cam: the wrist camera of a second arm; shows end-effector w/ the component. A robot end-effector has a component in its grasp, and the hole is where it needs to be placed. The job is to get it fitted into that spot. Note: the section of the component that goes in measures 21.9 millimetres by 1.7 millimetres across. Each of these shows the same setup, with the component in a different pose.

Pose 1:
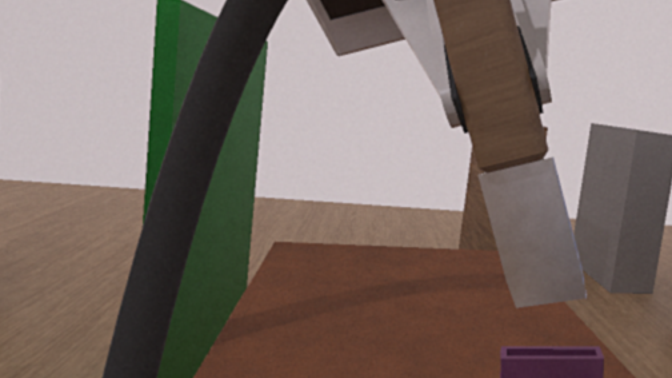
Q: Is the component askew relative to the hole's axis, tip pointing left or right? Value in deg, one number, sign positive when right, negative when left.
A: 15
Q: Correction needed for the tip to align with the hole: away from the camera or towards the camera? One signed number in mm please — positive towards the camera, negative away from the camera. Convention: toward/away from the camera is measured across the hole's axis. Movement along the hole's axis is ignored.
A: 2
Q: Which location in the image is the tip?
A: (550, 302)

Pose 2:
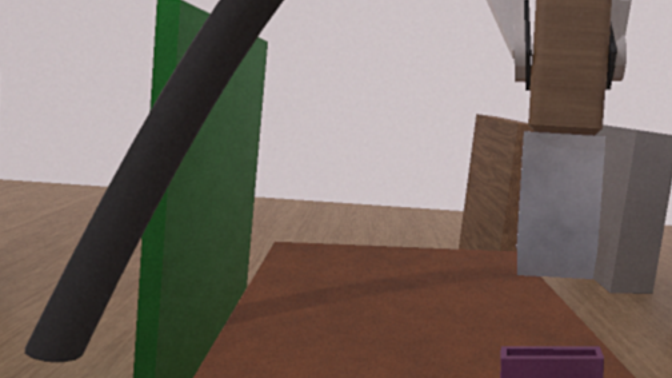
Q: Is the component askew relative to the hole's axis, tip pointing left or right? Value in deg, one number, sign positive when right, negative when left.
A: -3
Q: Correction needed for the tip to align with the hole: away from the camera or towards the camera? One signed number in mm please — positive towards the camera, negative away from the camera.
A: 2
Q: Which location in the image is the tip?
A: (555, 276)

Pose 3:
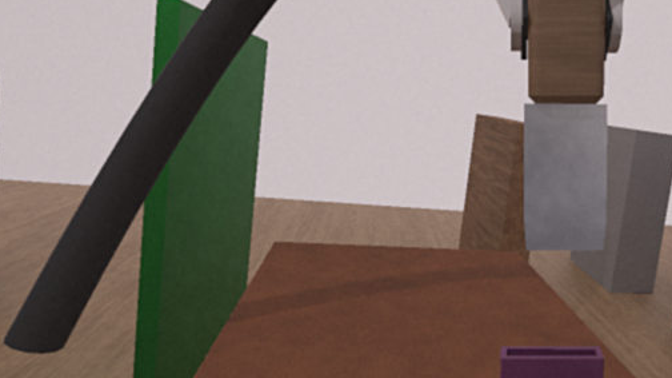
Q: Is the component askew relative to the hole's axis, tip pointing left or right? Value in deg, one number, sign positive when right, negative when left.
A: 1
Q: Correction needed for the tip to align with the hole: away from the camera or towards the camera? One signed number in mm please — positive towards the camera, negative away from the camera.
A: 0
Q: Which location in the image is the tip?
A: (564, 249)

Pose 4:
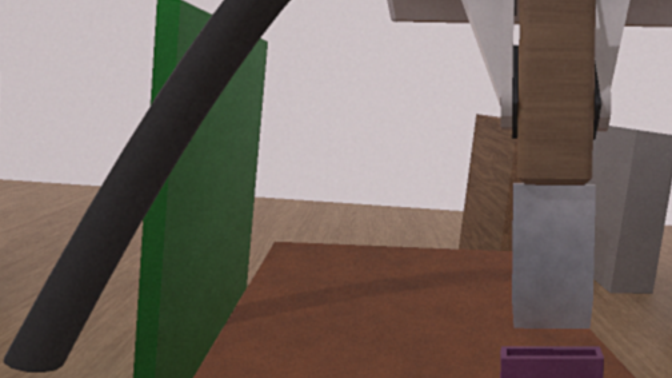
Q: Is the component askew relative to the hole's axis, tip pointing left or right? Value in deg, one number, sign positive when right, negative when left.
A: 0
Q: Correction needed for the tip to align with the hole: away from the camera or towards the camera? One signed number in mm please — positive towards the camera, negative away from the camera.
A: 0
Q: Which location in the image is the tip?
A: (551, 327)

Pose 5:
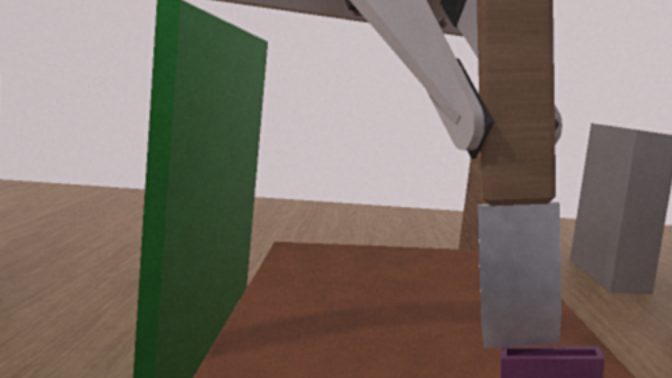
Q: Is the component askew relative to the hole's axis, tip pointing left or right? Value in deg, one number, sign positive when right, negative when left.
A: 2
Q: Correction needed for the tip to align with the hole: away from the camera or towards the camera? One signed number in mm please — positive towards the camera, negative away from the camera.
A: 1
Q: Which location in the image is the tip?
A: (521, 344)

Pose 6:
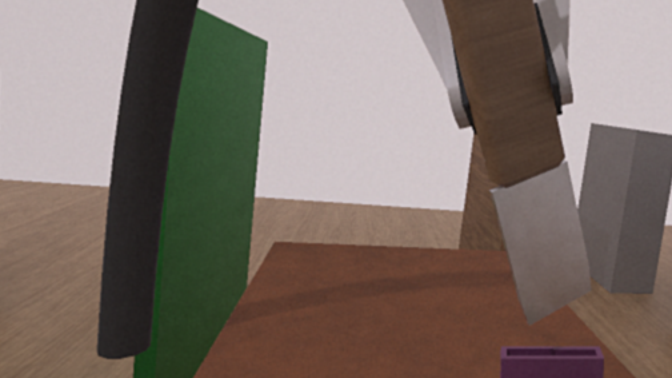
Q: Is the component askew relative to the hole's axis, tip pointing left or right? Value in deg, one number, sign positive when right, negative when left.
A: 12
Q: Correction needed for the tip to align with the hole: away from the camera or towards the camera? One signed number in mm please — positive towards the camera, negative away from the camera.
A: 1
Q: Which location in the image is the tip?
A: (560, 306)
